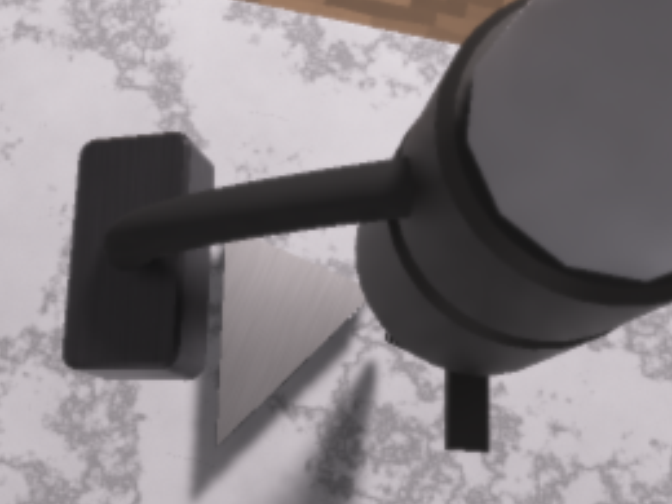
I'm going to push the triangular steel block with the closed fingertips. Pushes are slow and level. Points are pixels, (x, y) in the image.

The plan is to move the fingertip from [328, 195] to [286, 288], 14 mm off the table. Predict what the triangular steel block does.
It slides along with almost no turn.

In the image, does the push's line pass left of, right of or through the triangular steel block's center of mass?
Through it

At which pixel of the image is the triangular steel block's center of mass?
[271, 323]

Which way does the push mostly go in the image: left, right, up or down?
down
